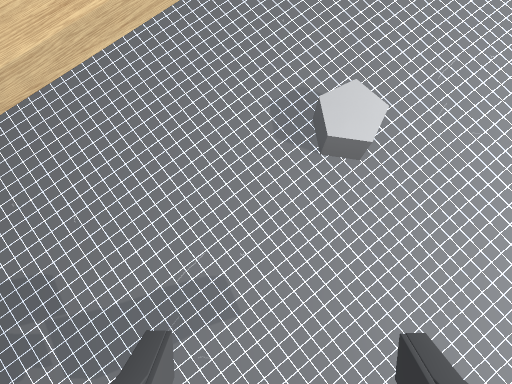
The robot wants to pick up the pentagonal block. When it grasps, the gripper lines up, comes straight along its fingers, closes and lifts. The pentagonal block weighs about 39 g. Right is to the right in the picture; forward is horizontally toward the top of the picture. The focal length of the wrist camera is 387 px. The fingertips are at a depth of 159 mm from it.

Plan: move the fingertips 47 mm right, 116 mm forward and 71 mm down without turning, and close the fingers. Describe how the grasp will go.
It's held firmly, and lifts cleanly.

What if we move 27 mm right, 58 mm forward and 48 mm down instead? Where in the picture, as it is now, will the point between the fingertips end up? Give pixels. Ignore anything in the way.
[325, 234]

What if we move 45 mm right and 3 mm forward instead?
[392, 346]

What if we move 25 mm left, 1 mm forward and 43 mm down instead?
[231, 340]

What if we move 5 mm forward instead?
[284, 340]

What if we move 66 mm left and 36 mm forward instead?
[133, 267]

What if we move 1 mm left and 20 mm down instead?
[279, 349]
